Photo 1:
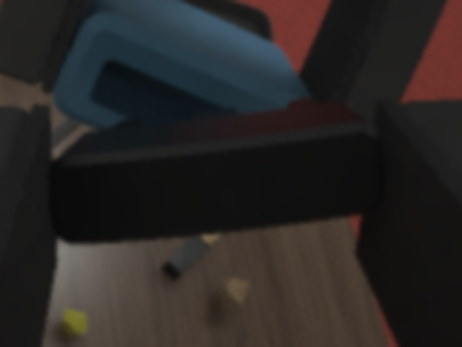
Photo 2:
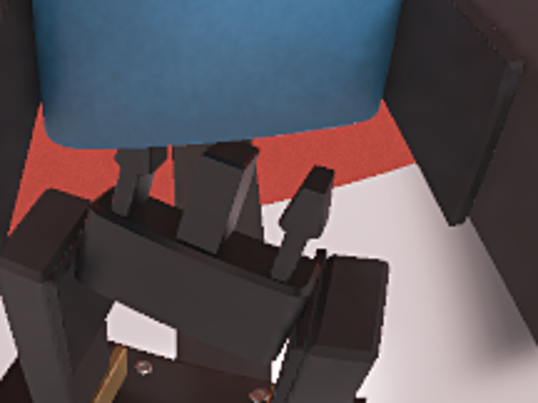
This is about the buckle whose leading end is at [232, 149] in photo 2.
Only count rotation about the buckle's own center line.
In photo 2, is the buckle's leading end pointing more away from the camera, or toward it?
Toward

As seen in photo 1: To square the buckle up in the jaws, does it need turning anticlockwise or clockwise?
Clockwise

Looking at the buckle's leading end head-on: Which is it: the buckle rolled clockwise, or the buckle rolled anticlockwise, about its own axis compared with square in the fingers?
Clockwise

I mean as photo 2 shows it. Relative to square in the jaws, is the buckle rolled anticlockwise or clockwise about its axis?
Clockwise

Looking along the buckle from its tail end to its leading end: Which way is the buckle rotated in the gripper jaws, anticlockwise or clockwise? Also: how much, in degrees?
Anticlockwise, 7.2°
